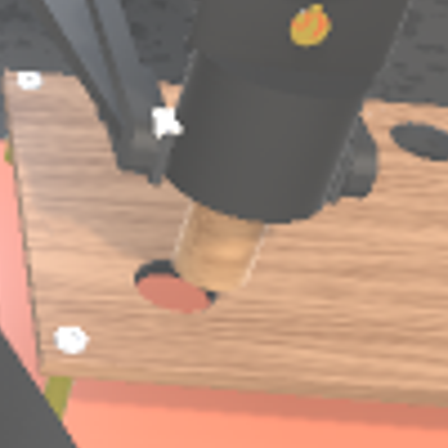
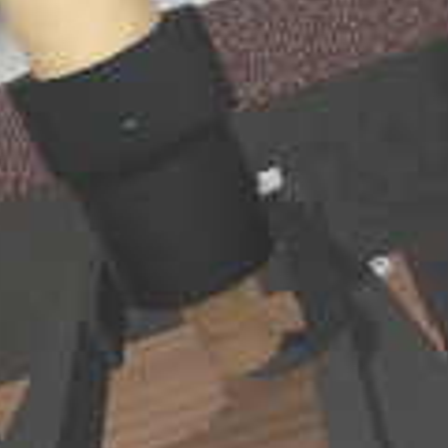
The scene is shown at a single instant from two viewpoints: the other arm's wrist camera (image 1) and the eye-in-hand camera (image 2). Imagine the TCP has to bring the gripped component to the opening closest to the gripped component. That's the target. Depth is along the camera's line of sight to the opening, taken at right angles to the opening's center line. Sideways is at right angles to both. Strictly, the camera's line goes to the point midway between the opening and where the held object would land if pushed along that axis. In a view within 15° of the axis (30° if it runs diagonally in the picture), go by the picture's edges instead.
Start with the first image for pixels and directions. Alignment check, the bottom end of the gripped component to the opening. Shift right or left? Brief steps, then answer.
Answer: Leading end at [209, 270], opening at [175, 285]
Gap along the axis ≈ 3.3 mm
Pushed straight in, it lands at [204, 283]
Its miss has a component of 27.2 px right
Scale that way ≈ 5.24 px/mm
Offset = 27.2 / 5.24 = 5.2 mm
So: Left
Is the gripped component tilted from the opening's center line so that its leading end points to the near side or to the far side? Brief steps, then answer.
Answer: If it were straight, the gripped component would be seen about 55° from end-on
It's seen about 58° from end-on
Its back end leans 58 - 55 = 3° to the far side, so its leading end points to the near side
So: Near side
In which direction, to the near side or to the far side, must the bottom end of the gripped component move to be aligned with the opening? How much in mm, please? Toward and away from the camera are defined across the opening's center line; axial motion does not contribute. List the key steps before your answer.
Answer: The first image: leading end at [209, 270], opening at [175, 285]
The second image: leading end at [246, 352], opening at [281, 353]
Let g be the gap along the axis, d the offset away from the first image's camera, and s the offset to the right in the first image
s ≈ 5.2 mm
In the first image it looks 4.7 mm out along the axis: 0.81 g + 0.59 d - 0.01 s = 4.7
In the second image it looks 2.6 mm out along the axis: 0.87 g - 0.43 d + 0.23 s = 2.6
Solving: g = 3.3 mm, d = 3.5 mm
So: 3.5 mm to the near side
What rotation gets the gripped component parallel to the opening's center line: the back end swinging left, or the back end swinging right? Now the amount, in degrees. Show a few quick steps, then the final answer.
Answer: Leading end at [209, 270]
50 mm back along its center line: [291, 37]
If it were straight, that would be at [285, 43]
The difference has a component of 4.6 px right
At about 6.01 px/mm, that's 4.6 / 6.01 = 0.8 mm
Its back end leans asin(0.8 / 50) = 1° that way, so its leading end points left
So: 1 degree left
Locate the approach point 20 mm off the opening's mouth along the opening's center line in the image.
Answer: [201, 203]
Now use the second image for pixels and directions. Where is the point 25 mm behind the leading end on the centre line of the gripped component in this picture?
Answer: [194, 244]
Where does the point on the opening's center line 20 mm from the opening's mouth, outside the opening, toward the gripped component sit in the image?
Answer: [246, 264]
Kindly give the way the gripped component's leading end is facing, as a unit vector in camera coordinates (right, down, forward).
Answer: [0.41, 0.82, 0.41]
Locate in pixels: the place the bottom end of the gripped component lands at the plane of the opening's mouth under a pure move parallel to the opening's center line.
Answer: [252, 366]
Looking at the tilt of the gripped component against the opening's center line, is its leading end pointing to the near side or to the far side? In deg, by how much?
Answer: 3 degrees to the far side
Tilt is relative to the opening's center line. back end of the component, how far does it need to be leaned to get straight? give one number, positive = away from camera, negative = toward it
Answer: +3°
